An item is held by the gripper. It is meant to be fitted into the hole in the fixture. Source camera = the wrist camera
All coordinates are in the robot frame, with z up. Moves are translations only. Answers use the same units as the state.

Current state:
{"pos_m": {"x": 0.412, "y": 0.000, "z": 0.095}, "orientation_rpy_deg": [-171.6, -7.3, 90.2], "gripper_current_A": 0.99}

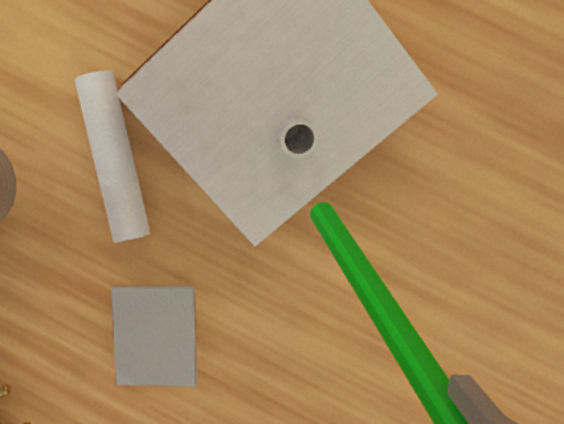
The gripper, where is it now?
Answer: {"x": 0.412, "y": 0.000, "z": 0.095}
